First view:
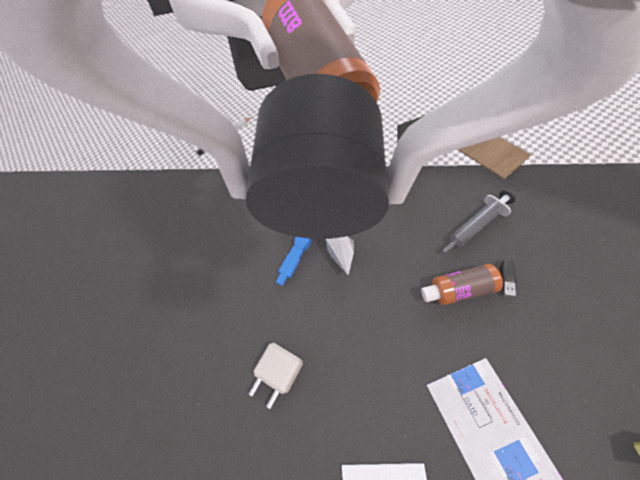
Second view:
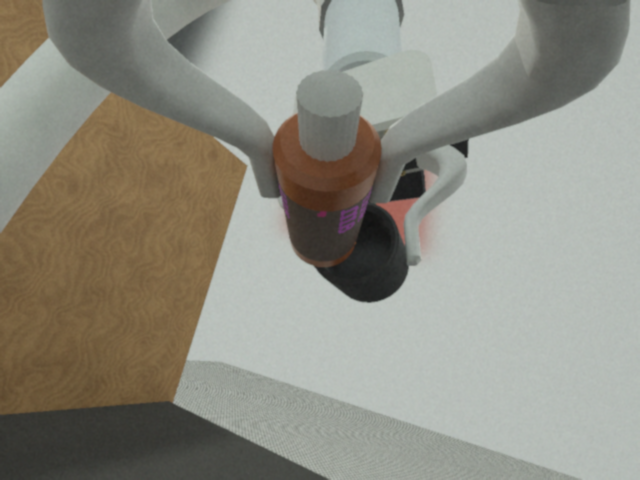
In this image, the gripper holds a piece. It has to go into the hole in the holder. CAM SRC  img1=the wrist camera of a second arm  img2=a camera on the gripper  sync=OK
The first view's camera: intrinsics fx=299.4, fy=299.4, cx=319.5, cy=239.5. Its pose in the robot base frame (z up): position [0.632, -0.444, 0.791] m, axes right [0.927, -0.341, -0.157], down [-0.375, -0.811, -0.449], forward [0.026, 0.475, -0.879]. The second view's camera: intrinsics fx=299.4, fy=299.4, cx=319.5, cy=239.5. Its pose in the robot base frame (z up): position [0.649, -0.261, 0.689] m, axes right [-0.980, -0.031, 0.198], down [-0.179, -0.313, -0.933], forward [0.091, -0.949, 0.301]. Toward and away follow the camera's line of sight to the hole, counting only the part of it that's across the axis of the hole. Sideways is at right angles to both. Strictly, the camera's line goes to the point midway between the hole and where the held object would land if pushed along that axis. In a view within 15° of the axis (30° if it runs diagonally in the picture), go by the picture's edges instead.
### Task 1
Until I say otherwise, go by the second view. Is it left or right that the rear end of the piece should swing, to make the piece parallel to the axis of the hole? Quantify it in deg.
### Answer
left, 18.4°
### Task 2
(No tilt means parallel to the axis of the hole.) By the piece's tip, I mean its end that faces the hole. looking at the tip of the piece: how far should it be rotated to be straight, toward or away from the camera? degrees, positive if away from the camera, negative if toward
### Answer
-14.9°
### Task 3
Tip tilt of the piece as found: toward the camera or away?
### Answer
As found, the tip is tilted 14.9° away from the camera.
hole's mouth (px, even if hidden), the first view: (319, 128)
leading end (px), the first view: (347, 111)
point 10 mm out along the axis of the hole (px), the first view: (320, 104)
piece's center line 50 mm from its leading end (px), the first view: (293, 21)
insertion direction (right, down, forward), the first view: [-0.03, 0.91, -0.41]
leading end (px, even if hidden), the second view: (322, 238)
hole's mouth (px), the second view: (351, 241)
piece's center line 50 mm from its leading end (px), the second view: (327, 146)
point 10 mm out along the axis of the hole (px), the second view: (343, 230)
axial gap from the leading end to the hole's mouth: 9.4 mm
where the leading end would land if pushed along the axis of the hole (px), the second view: (331, 247)
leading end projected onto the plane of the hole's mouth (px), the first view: (347, 134)
